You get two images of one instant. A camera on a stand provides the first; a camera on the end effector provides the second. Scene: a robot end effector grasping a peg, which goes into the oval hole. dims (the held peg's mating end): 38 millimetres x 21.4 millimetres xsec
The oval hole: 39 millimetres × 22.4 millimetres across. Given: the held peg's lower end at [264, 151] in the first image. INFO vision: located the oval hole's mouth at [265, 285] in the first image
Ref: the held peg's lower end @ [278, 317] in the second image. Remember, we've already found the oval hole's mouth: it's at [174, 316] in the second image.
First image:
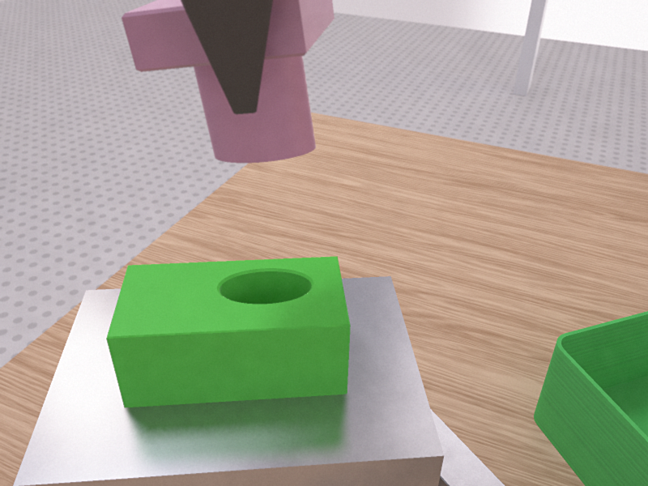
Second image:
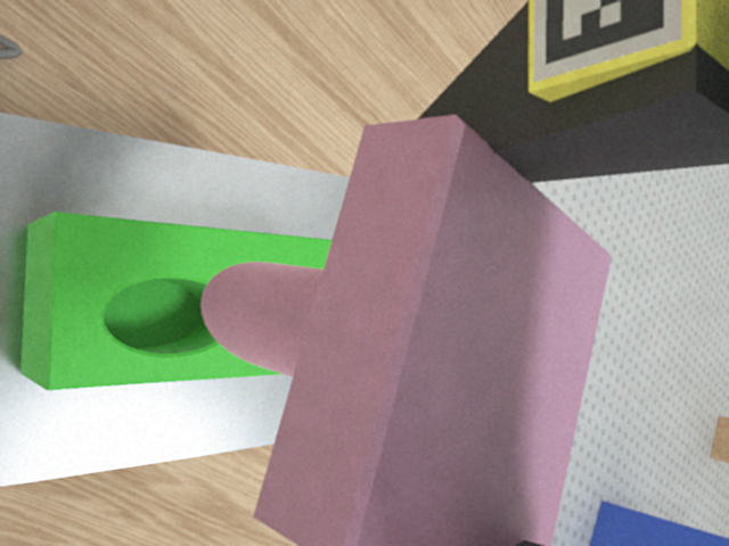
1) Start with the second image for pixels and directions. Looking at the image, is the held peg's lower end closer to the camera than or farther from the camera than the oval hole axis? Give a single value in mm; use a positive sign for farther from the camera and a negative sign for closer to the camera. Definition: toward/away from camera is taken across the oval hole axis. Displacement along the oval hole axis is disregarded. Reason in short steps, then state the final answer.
The second image: leading end at [278, 317], oval hole at [174, 316]
The first image: leading end at [264, 151], oval hole at [265, 285]
Let g be the gap along the axis, d the offset away from the second image's camera, and s the offset downward in the second image
s ≈ -1.8 mm
In the second image it looks 20.7 mm out along the axis: 0.36 g + 0.93 d + 0.01 s = 20.7
In the first image it looks 48.4 mm out along the axis: 0.79 g + 0.06 d + 0.62 s = 48.4
Solving: g = 62.8 mm, d = -2.0 mm
Answer: -2.0
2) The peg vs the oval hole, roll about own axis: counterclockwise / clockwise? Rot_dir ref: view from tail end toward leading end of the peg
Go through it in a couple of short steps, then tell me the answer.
Across its leading end, its midline runs from [264, 367] to [292, 269]
Matched to the oval hole, that would run from [274, 367] to [283, 266]
So it's rolled about 14° clockwise
Answer: Clockwise
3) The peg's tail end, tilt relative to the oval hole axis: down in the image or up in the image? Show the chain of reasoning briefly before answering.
Leading end at [278, 317]
50 mm back along its center line: [486, 364]
If it were straight, that would be at [460, 331]
The difference has a component of 31.2 px down in the image
At about 6.89 px/mm, that's 31.2 / 6.89 = 4.5 mm
Its tail end leans asin(4.5 / 50) = 5° that way, so its leading end points up in the image
Answer: Down
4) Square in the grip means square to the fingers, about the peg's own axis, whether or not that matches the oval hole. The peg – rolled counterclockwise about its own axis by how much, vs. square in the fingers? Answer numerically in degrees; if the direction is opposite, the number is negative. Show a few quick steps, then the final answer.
Across its leading end, its midline runs from [264, 367] to [292, 269]
Square in the fingers, that would run from [274, 367] to [283, 267]
So it's rolled about 14° clockwise
Answer: -14
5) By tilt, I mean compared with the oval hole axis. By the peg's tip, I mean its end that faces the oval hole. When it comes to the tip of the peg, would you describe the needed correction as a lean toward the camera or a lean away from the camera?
Away
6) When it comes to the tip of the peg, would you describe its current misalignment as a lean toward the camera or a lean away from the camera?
Toward
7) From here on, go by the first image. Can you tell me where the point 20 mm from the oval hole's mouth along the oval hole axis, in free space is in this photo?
[263, 246]
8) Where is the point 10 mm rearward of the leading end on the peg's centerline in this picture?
[259, 124]
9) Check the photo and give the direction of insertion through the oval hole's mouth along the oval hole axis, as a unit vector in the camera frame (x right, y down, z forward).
[-0.01, 0.83, 0.56]
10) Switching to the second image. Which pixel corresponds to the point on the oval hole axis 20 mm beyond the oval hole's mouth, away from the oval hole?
[202, 318]
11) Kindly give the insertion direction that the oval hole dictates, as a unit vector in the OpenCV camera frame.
[-0.62, 0.02, 0.78]
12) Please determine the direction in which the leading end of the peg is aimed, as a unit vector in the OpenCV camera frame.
[-0.72, -0.09, 0.69]
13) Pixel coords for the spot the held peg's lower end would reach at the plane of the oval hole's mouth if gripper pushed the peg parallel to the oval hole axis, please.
[167, 309]
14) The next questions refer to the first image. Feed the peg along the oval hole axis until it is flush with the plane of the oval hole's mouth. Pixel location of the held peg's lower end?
[271, 288]
